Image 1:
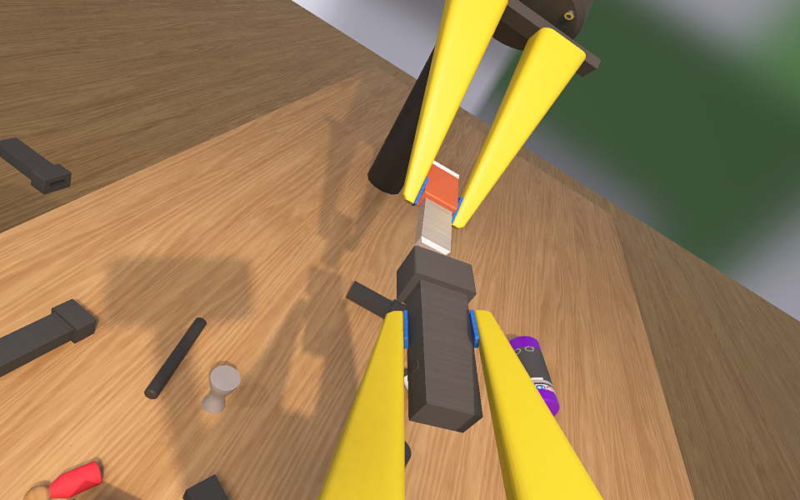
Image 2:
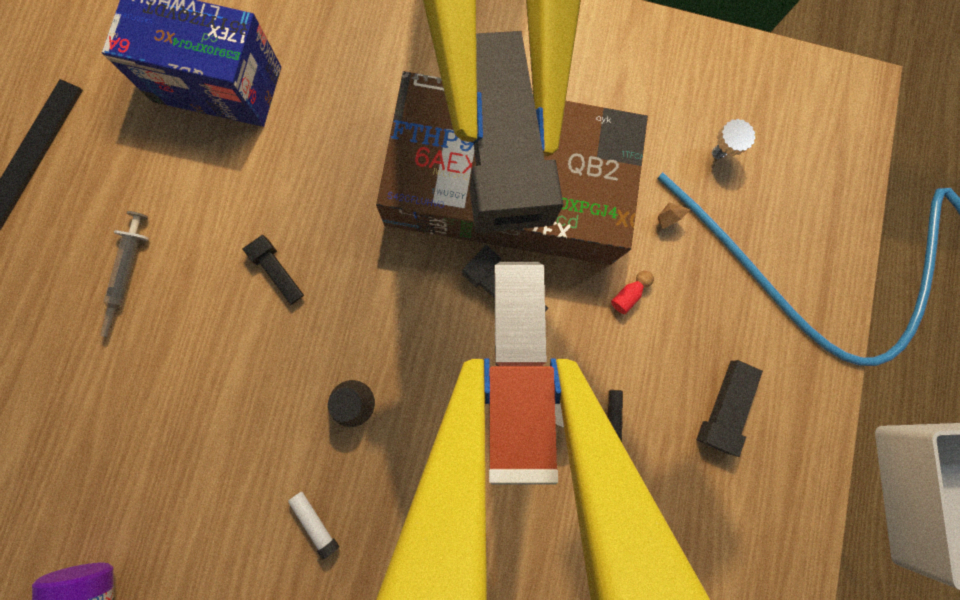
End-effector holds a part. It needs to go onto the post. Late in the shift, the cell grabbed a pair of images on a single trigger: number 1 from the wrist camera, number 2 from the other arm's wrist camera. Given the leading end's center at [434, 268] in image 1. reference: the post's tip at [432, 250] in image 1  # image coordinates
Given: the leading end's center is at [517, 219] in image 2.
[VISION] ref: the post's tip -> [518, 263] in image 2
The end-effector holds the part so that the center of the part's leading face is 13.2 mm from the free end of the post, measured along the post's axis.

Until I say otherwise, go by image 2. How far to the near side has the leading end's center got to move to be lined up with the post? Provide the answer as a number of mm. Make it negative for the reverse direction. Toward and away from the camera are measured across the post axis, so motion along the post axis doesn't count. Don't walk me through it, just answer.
-2.5
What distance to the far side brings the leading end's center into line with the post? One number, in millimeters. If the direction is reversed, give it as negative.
2.5
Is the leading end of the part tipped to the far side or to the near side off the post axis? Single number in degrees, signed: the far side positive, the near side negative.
1
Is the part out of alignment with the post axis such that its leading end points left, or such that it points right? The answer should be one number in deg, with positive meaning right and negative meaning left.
7
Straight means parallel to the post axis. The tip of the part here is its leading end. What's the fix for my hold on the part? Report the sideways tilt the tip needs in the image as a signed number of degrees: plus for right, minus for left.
-7°
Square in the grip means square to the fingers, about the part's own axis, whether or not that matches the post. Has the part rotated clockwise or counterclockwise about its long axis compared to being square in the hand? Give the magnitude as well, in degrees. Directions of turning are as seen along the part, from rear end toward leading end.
27 degrees clockwise
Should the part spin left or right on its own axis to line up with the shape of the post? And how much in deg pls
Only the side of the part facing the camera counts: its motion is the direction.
4 degrees left
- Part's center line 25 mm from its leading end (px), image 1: [437, 318]
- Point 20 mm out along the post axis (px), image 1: [429, 283]
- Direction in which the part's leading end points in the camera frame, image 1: [0.00, -0.69, 0.72]
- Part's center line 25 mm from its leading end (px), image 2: [506, 146]
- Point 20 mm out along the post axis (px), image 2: [517, 202]
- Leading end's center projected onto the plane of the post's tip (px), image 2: [518, 261]
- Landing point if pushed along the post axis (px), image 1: [435, 247]
